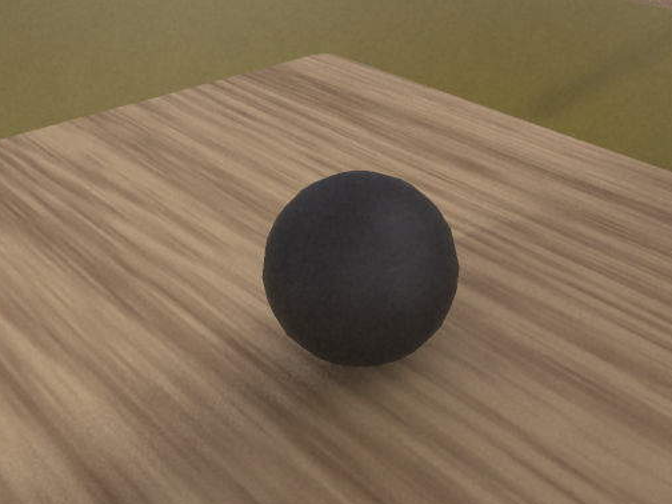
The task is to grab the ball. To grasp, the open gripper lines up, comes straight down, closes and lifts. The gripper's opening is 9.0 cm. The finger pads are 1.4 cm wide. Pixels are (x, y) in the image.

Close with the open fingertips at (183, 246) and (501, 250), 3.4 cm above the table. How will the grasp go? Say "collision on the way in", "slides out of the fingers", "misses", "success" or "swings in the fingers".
success
